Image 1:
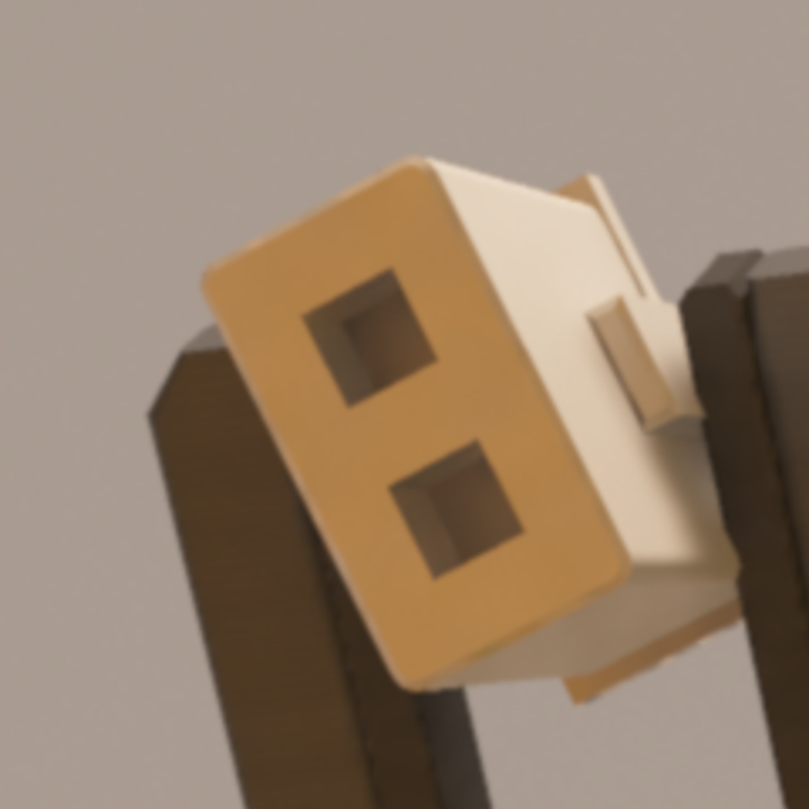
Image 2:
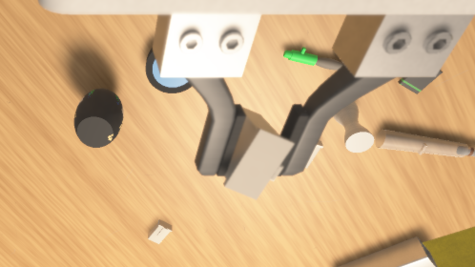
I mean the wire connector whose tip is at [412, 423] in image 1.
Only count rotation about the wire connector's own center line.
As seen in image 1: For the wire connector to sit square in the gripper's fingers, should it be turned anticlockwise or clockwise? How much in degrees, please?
clockwise, 21.0°

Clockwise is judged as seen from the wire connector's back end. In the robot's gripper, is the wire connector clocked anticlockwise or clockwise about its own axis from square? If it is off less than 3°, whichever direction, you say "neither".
clockwise
